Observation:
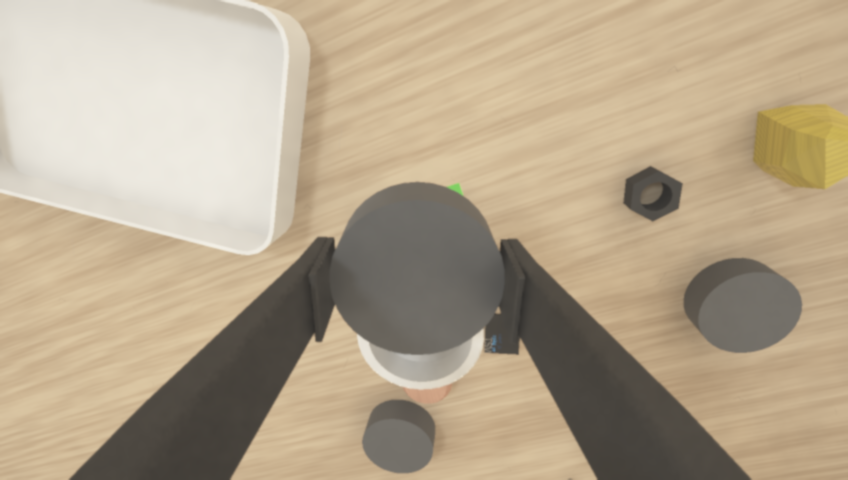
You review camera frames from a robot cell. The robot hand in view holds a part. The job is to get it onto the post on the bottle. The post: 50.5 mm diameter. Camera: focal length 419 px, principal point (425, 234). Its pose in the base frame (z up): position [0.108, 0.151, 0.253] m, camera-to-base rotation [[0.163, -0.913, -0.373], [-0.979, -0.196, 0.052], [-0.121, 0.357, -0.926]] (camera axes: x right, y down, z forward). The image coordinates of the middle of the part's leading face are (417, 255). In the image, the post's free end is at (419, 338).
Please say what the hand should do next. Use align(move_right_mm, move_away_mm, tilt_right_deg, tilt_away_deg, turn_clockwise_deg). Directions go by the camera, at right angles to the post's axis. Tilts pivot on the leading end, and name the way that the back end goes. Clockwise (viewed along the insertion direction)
align(4.6, 37.2, -3, -2, 0)
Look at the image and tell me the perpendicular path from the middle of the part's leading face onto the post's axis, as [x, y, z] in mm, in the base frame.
[-36.8, -6.7, 1.0]
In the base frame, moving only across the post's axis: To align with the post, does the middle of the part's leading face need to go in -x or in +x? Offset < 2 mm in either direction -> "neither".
-x
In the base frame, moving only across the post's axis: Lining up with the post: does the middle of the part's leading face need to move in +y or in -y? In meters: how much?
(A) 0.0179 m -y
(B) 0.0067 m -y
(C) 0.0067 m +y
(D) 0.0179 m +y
B
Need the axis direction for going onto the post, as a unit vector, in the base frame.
[-0.04, 0.07, -1.00]
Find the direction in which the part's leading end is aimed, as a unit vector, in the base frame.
[0.00, 0.13, -0.99]
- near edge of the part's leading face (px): (426, 182)
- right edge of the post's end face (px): (480, 346)
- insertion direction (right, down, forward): [0.04, -0.33, 0.94]
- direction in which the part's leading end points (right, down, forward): [-0.01, -0.38, 0.93]
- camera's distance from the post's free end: 17.1 cm
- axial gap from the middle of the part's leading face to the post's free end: 0.0045 m
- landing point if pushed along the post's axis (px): (418, 251)
